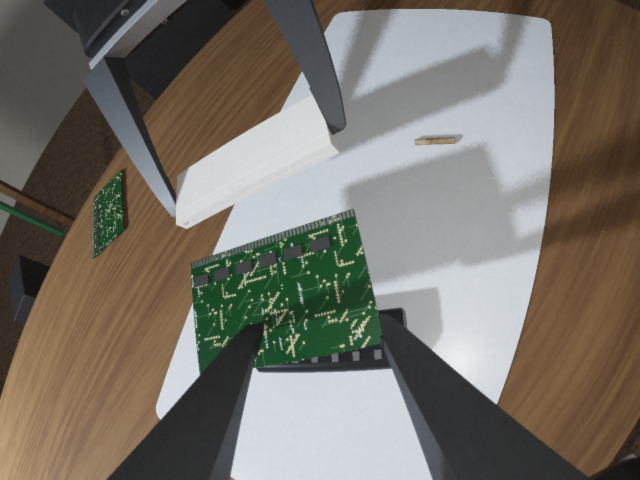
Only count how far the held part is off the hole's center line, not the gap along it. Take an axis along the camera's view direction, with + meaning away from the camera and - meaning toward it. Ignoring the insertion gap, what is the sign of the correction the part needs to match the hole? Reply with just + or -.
-
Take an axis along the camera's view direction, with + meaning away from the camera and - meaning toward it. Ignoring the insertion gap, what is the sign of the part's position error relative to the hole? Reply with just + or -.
+
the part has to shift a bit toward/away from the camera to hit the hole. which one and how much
toward, 8.7 mm
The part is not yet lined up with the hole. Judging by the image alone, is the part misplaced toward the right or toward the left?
Toward the right
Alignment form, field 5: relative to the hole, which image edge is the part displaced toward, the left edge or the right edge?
Right edge
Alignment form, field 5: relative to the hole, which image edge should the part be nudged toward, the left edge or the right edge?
Left edge
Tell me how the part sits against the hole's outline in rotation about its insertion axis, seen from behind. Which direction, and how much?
Clockwise, 8.2 degrees
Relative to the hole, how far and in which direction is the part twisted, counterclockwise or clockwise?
It's twisted 8.2° clockwise.
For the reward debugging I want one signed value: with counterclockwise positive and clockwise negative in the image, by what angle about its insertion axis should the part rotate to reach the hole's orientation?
8.2°
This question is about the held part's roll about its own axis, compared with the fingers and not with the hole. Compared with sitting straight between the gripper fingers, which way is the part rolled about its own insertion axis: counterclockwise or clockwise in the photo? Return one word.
counterclockwise
